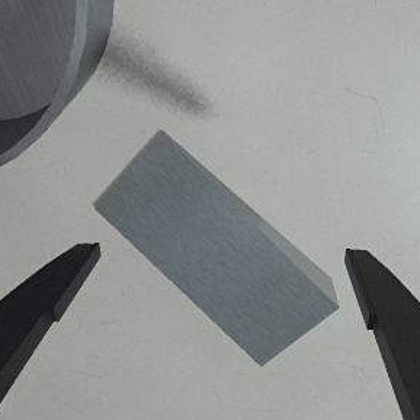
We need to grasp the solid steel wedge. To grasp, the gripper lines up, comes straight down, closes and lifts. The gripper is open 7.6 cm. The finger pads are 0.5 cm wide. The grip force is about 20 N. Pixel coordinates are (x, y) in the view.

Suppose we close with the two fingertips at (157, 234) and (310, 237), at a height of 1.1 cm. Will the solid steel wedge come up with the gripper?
No.
